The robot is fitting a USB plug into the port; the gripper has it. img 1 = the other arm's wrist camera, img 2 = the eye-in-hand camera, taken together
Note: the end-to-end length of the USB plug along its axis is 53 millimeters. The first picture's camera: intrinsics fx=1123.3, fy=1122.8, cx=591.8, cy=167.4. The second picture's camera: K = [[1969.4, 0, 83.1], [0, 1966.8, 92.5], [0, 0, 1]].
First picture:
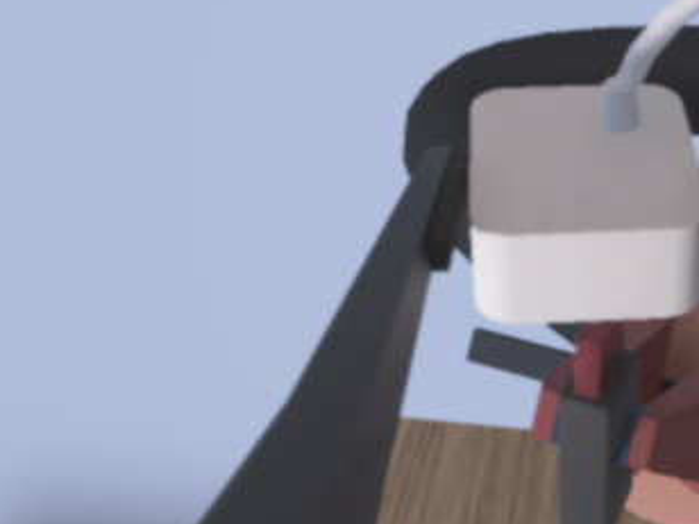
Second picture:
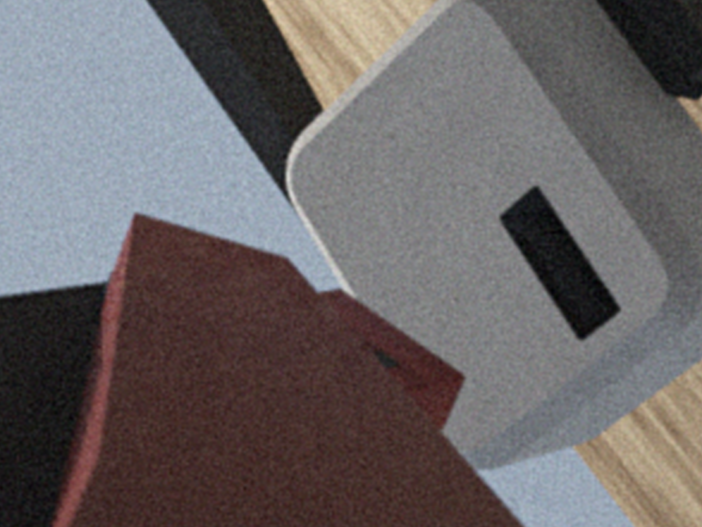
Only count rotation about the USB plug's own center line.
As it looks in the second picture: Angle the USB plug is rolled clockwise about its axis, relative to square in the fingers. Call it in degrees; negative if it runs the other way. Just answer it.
0.0

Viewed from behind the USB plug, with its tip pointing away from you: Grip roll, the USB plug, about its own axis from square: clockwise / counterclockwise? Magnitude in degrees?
0.0°
